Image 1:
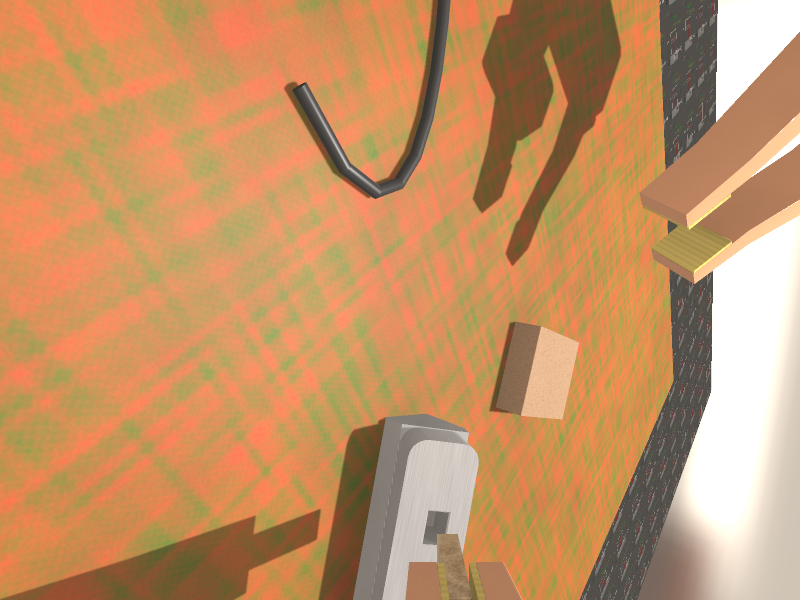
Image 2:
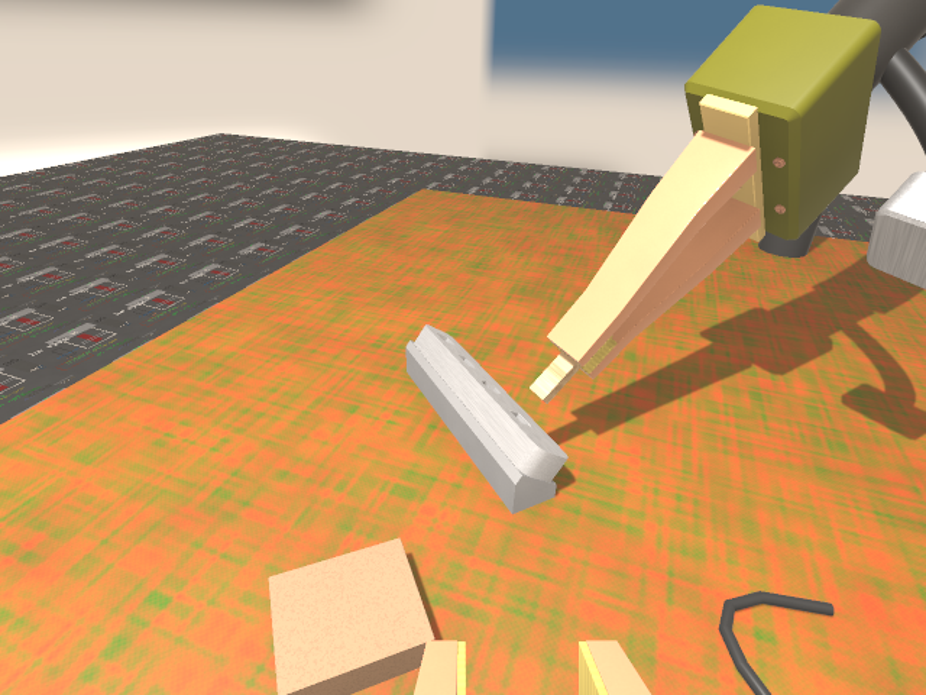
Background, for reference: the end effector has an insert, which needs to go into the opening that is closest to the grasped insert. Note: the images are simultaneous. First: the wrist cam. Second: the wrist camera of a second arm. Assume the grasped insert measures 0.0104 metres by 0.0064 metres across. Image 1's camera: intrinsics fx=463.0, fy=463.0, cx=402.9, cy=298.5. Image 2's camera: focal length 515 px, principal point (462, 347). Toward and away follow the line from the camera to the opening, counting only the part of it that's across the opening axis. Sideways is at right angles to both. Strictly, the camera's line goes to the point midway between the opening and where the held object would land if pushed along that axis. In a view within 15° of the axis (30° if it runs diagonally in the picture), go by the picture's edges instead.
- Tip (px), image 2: (538, 396)
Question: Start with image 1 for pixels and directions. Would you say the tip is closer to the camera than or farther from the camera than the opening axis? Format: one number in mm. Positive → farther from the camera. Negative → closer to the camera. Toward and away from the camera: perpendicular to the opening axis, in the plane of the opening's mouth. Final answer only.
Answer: -1
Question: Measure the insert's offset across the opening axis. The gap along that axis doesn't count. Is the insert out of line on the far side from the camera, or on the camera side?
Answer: On the camera side, 1 mm.
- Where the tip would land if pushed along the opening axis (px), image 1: (434, 526)
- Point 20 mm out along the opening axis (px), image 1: (453, 562)
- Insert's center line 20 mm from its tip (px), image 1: (454, 590)
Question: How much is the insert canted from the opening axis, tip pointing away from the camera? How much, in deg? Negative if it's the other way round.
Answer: +7
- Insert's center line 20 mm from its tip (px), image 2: (565, 366)
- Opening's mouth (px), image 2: (520, 417)
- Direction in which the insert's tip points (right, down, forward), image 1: [0.00, 0.00, 1.00]
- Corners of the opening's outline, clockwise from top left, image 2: (509, 409), (518, 413), (531, 426), (521, 422)
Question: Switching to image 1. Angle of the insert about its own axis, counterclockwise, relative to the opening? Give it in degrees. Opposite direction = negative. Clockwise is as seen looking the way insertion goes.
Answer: +10
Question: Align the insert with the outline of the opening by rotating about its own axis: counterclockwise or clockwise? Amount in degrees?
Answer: Clockwise, 10 degrees
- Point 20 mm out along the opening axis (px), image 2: (542, 386)
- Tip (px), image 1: (447, 549)
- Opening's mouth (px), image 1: (436, 528)
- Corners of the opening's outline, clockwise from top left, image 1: (428, 511), (449, 513), (443, 546), (422, 544)
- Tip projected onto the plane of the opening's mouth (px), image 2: (521, 419)
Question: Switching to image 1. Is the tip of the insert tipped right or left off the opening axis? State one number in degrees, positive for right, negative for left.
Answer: +10
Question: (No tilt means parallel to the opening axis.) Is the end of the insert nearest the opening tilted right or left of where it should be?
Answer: right
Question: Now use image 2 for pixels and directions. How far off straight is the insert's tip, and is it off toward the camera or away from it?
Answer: 9°, toward the camera
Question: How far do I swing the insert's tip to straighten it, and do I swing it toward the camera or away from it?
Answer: 9°, away from the camera
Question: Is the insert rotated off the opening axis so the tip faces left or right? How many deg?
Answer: Left, 7 degrees
